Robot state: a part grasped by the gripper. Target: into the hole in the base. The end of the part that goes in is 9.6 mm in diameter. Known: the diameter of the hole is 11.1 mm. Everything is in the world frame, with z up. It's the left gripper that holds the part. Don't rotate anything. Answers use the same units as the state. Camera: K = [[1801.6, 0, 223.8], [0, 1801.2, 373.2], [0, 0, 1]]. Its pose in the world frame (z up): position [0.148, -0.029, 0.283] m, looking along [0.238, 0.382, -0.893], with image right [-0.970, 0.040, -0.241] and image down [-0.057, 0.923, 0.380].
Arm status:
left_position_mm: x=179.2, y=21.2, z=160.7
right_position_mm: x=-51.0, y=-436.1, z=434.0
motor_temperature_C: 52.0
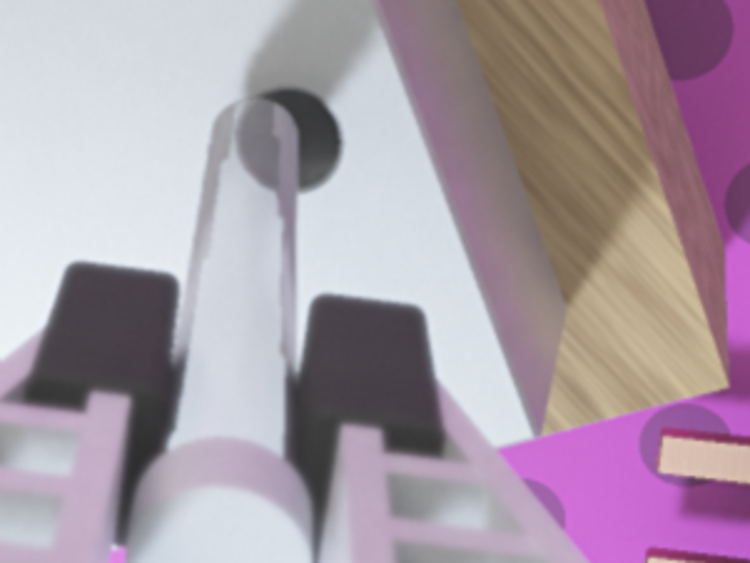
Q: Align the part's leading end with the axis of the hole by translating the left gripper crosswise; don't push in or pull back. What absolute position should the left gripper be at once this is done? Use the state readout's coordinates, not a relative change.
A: x=176.1, y=22.2, z=160.7
